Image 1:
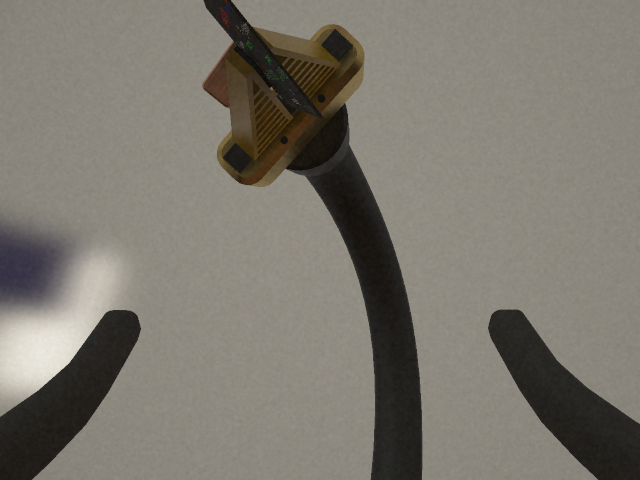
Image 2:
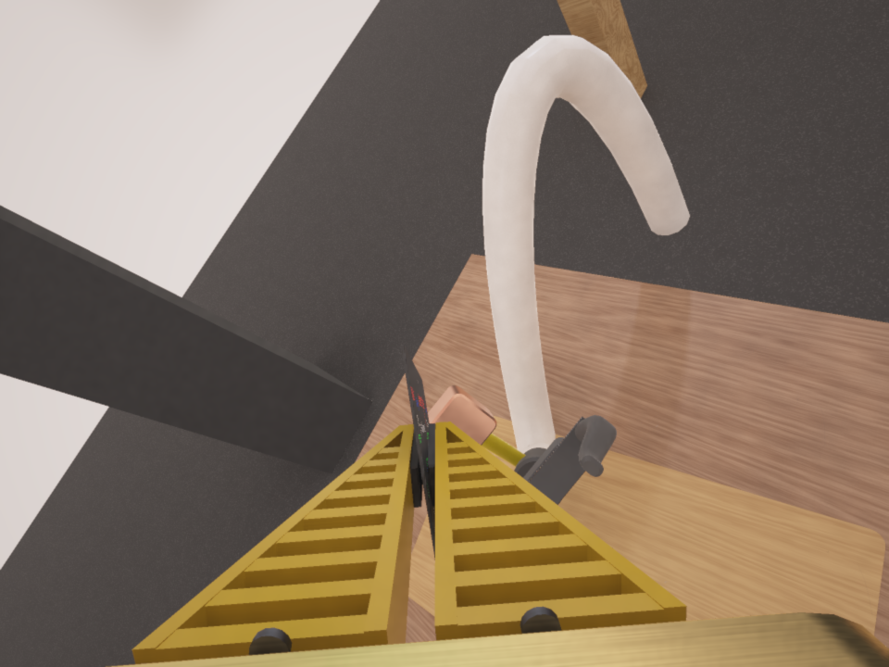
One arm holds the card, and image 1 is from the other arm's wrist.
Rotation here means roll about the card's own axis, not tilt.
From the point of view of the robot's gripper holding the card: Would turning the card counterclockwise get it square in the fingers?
no

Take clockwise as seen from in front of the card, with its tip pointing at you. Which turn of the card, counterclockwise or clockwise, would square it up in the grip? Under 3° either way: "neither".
counterclockwise

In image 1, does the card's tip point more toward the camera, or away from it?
toward
